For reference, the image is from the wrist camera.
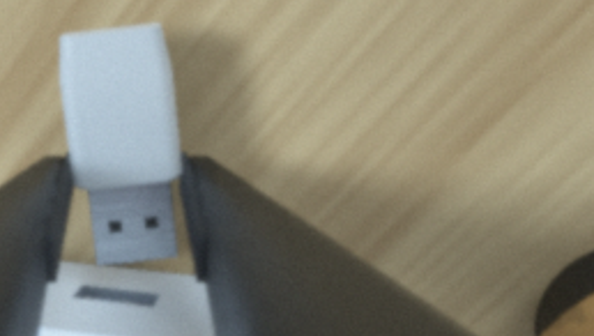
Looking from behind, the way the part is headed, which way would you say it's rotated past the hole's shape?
Counterclockwise.
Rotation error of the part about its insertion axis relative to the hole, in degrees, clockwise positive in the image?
-16
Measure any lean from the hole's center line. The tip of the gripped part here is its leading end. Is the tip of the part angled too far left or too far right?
Too far right
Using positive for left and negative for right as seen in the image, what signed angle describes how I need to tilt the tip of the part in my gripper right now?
7°
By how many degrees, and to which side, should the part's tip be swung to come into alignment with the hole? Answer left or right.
7 degrees, left
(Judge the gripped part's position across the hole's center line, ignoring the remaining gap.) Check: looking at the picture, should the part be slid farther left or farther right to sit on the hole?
Farther left
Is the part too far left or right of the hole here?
right
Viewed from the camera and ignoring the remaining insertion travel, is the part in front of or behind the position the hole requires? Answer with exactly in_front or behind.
behind
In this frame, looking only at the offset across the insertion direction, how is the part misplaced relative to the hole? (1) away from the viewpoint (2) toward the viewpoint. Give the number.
1
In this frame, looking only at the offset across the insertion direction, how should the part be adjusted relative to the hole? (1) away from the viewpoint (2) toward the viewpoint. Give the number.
2
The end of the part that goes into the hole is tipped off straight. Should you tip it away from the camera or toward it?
away
